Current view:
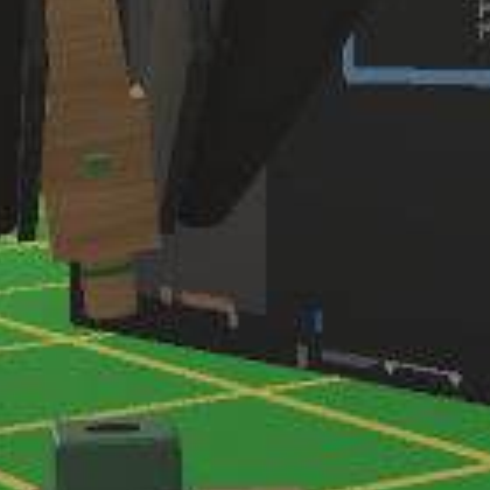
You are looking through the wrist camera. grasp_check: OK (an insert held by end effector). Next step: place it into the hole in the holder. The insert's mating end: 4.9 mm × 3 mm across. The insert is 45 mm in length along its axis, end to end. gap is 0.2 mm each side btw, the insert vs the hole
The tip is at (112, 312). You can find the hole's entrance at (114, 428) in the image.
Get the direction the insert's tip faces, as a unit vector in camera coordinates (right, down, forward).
[0.16, 0.90, 0.40]
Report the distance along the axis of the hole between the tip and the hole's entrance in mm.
11.1 mm
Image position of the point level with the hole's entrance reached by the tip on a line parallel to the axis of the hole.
(114, 428)
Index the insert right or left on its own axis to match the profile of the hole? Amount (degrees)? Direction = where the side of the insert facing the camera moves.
Can't tell exactly from this view: somewhere between 22° left and 10° right. A closer look or another angle would help.
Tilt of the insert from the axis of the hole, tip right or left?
right
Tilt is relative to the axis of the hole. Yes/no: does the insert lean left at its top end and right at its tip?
yes
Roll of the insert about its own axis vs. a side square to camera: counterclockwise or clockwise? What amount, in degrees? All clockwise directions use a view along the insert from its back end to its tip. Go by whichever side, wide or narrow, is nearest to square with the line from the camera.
Can't tell exactly from this view: probably between 20° clockwise and 12° counterclockwise. I'd look again from closer, or from another side.
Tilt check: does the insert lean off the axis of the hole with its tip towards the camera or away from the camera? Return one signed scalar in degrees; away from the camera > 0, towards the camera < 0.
8
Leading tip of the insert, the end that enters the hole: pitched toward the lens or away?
Away
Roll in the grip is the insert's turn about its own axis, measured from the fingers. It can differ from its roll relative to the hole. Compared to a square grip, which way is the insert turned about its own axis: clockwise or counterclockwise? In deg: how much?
Can't tell exactly from this view: probably between 4° clockwise and 28° counterclockwise. A closer look or another angle would help.
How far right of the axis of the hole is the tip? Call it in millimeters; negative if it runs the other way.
0.0
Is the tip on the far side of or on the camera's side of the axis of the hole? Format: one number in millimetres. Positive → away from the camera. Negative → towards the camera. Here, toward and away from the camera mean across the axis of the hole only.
0.0
